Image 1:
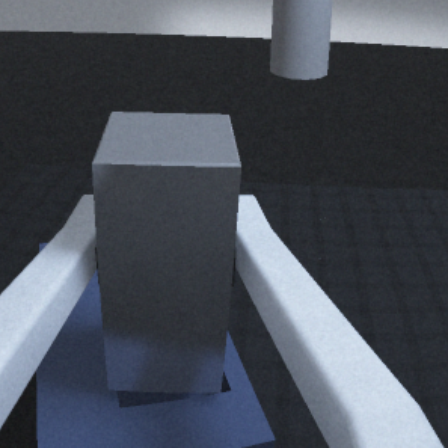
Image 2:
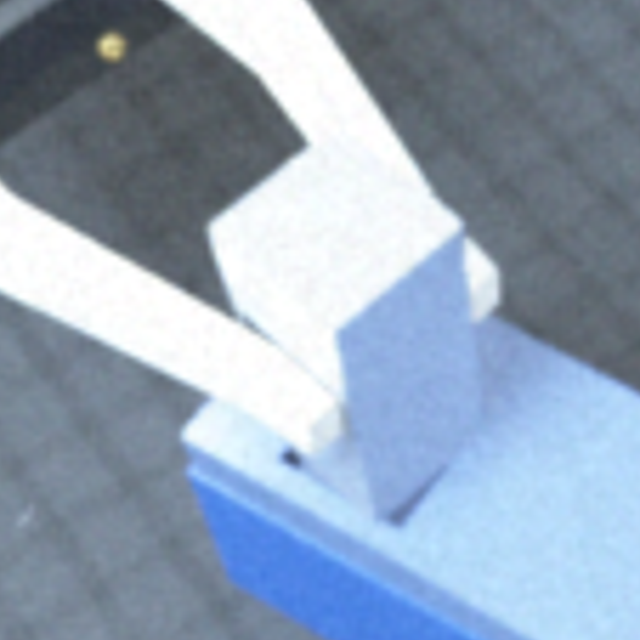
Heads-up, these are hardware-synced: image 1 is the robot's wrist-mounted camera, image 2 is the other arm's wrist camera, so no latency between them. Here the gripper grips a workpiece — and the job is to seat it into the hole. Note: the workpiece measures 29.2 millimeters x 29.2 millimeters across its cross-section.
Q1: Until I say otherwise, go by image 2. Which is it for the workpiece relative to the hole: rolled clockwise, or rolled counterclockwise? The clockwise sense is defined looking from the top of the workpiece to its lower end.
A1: Clockwise
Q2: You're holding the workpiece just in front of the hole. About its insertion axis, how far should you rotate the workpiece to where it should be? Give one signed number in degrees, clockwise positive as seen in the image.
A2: -12°
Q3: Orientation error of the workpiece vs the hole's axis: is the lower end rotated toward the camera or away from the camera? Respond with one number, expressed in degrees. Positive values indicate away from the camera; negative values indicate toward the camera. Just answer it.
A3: +1
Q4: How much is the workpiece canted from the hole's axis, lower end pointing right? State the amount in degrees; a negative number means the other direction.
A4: +1
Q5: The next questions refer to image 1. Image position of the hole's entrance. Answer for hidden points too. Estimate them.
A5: (165, 361)
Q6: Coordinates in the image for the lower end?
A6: (166, 355)
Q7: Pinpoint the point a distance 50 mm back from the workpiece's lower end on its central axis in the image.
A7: (167, 205)
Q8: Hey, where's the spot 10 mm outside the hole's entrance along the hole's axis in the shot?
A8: (165, 337)
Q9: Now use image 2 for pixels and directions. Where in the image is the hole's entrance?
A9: (381, 439)
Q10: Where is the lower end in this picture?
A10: (380, 434)
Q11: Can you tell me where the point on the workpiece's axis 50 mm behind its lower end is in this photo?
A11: (349, 287)
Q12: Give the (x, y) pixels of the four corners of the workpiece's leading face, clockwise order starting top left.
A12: (281, 435), (384, 349), (480, 433), (377, 523)
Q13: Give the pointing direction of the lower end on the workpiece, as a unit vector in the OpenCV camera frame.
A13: [0.01, 0.39, 0.92]
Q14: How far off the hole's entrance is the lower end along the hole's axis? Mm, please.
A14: 2.3 mm
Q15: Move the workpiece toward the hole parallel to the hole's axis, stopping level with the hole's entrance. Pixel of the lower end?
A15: (381, 440)
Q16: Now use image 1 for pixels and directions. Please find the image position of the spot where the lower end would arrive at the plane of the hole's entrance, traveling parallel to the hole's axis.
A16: (166, 360)
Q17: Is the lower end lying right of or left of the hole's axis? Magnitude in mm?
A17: Right, 0.1 mm
